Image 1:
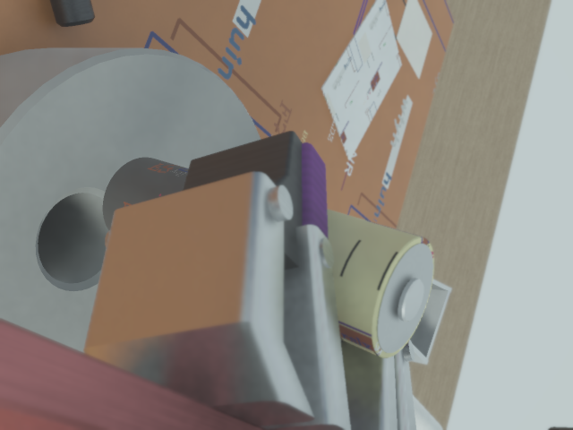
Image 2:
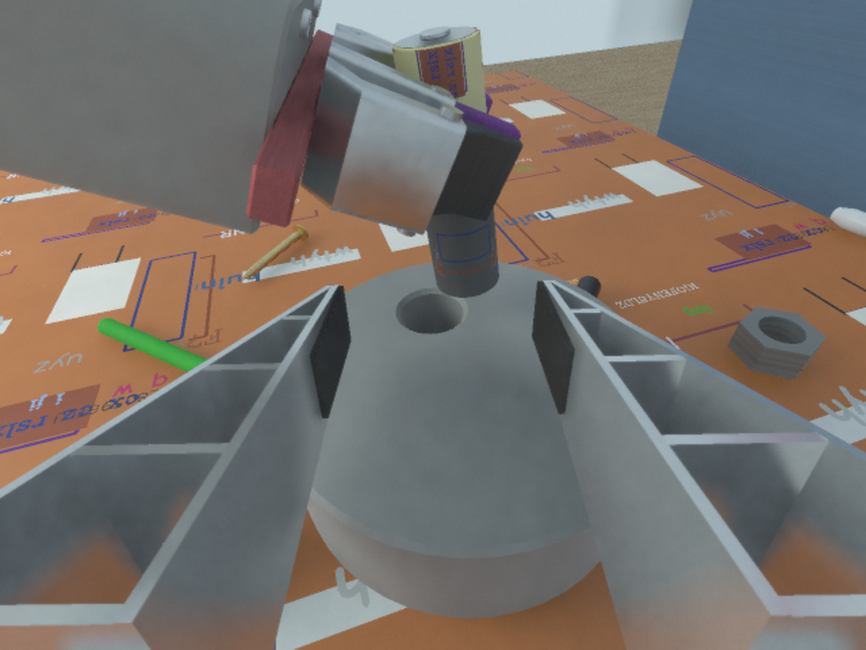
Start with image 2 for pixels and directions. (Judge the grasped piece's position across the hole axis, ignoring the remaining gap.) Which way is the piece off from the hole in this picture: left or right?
right

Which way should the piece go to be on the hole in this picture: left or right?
left

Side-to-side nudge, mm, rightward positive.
-13 mm

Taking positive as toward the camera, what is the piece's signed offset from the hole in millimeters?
-2 mm

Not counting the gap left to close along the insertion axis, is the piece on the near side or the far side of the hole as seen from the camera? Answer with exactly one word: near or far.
far

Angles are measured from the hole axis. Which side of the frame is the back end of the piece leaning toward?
Left

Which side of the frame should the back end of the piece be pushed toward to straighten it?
Right

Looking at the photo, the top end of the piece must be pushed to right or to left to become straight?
right
